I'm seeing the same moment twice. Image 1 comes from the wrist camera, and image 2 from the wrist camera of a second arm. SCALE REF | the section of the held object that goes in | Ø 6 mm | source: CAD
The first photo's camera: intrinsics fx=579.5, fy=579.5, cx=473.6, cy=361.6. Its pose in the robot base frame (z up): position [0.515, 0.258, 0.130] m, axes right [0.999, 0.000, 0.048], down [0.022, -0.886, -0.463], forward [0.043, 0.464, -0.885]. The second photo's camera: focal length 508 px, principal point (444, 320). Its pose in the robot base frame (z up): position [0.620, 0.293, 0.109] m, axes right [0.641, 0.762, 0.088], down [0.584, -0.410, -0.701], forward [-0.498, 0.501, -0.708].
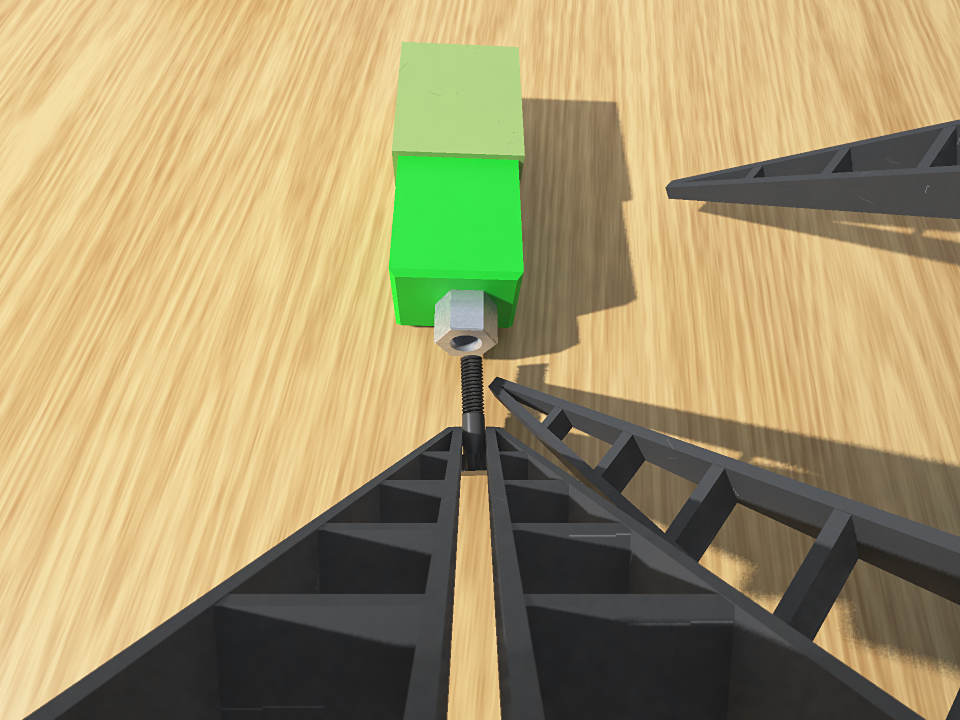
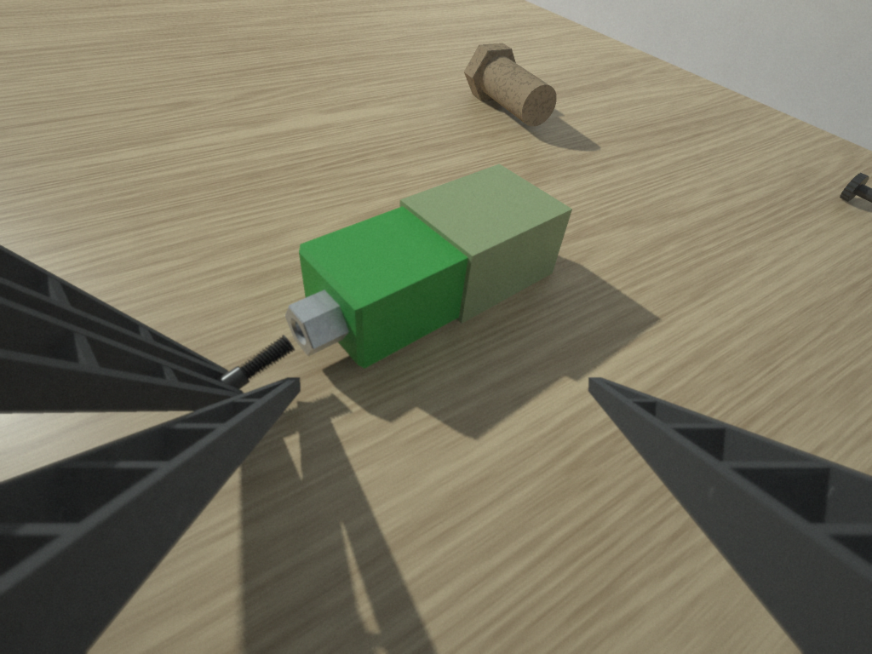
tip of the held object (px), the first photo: (471, 358)
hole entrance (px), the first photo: (465, 343)
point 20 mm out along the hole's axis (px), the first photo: (465, 413)
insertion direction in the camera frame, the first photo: [0.00, -0.89, 0.46]
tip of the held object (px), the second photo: (289, 342)
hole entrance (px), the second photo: (298, 331)
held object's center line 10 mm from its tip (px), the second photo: (259, 363)
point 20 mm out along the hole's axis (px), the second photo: (232, 362)
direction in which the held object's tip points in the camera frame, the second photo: [0.74, -0.57, 0.37]
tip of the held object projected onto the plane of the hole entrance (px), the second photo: (301, 337)
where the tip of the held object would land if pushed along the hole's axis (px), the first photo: (471, 345)

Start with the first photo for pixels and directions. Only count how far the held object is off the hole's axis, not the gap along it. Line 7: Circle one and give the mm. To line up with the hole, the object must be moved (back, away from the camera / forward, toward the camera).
Forward, toward the camera, 1.0 mm

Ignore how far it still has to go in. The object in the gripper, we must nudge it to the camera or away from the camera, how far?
To the camera, 1.0 mm.

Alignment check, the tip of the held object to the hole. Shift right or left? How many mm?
1.5 mm left

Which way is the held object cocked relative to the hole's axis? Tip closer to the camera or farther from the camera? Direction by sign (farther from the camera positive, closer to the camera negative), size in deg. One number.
-12

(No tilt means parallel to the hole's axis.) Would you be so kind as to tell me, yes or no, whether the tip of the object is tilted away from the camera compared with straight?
No

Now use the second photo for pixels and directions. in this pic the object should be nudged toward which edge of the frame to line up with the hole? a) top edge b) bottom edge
a

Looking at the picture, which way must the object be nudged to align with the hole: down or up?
Up
